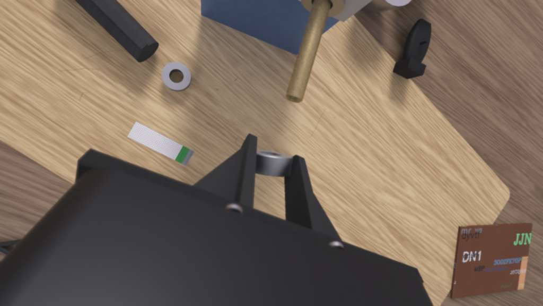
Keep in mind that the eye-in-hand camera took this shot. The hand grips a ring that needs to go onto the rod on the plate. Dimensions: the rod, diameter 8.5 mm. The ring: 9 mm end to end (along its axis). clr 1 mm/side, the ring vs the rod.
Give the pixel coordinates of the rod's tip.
(293,100)
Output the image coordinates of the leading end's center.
(270,153)
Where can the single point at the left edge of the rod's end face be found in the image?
(287,99)
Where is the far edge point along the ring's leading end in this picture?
(271,151)
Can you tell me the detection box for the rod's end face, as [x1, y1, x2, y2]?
[287, 98, 299, 102]
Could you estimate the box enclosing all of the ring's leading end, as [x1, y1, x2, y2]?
[247, 149, 292, 157]
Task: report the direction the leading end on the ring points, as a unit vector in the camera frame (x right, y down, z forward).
[0.15, -0.98, -0.11]
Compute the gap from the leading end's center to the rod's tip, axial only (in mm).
27.3
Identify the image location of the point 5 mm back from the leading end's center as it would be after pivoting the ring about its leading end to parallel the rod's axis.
(267,163)
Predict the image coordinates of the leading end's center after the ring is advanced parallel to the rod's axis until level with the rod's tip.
(287,96)
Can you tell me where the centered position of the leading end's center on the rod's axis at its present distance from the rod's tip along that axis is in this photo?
(277,155)
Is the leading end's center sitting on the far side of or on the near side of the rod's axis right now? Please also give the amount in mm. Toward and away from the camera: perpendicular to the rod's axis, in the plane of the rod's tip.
Can't tell exactly from this view: probably between 7.0 mm to the near side and 3.0 mm to the far side. A closer look or another angle would help.
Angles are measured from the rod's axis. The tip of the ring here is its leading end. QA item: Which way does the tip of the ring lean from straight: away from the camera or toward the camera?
The tip leans 6° toward the camera.
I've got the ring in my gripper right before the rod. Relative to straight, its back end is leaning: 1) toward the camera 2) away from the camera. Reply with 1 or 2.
2
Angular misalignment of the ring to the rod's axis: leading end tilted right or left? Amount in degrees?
8° left
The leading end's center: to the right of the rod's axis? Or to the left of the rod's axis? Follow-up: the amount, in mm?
3.3 mm left
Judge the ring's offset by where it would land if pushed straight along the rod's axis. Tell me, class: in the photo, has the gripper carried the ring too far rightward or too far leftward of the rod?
It has carried it too far leftward.
